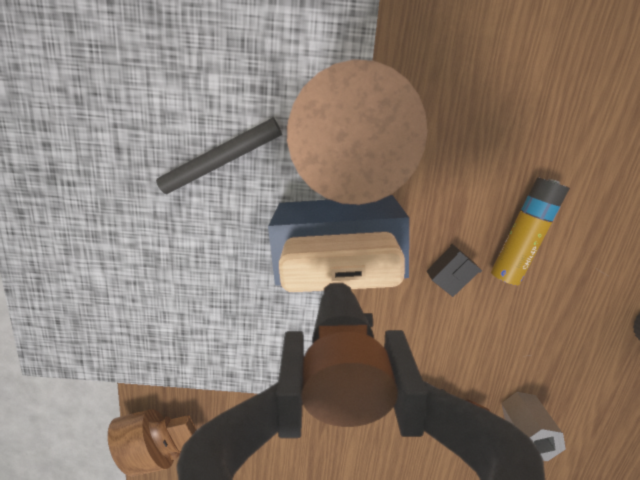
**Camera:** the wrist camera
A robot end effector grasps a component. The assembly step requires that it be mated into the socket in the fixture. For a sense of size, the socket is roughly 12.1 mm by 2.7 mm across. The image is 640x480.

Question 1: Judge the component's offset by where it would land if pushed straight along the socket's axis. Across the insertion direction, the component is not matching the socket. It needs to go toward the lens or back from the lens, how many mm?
Toward the lens, 3.4 mm.

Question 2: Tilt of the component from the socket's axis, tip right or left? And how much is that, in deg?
left, 1°

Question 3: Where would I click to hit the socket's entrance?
(348, 274)

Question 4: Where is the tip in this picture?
(336, 283)

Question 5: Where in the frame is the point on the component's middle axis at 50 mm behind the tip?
(344, 350)

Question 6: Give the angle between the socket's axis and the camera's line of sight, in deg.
25°

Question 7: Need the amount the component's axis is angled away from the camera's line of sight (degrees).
26°

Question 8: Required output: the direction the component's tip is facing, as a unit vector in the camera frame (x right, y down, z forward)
[-0.01, -0.33, 0.95]

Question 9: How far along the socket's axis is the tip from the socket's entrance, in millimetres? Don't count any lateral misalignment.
1.7 mm

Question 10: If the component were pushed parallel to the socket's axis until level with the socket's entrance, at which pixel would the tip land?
(336, 282)

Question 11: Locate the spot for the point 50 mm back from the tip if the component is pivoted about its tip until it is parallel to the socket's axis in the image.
(340, 351)
